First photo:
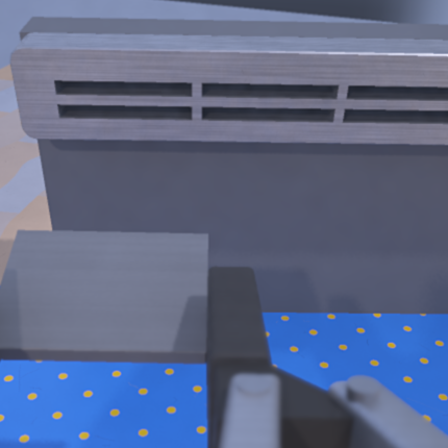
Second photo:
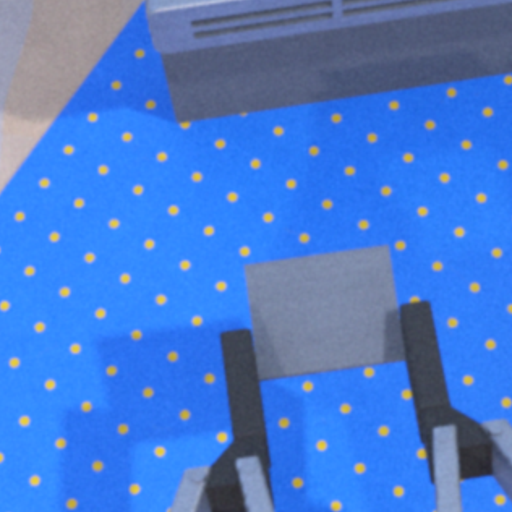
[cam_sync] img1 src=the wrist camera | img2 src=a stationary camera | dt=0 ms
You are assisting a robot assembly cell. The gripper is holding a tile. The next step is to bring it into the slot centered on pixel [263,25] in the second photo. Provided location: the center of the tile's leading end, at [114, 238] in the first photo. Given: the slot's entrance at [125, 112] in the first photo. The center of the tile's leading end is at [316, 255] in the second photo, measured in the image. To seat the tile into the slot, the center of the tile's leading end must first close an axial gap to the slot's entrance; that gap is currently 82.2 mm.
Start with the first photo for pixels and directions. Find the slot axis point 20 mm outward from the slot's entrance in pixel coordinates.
[119, 135]

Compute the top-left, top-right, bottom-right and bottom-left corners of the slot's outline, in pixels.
[57, 104], [192, 106], [192, 120], [59, 118]

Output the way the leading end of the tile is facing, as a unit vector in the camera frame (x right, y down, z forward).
[0.01, -0.77, 0.63]

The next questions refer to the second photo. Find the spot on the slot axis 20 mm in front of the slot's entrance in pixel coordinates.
[272, 79]

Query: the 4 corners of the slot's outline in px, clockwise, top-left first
[193, 32], [332, 11], [333, 18], [194, 39]

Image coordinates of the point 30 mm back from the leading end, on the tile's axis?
[329, 351]

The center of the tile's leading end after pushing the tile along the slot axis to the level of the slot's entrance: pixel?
[279, 23]

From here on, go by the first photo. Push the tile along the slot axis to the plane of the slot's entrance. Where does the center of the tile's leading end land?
[140, 112]

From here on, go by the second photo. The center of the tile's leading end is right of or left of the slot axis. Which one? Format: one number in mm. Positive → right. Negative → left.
5.1

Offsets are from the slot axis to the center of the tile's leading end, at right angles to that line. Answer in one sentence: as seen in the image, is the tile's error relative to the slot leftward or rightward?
Its error is rightward.

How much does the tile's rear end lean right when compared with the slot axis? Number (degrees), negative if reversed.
-1

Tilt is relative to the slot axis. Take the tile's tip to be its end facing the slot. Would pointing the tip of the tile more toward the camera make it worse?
Yes

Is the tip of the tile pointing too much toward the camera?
Yes
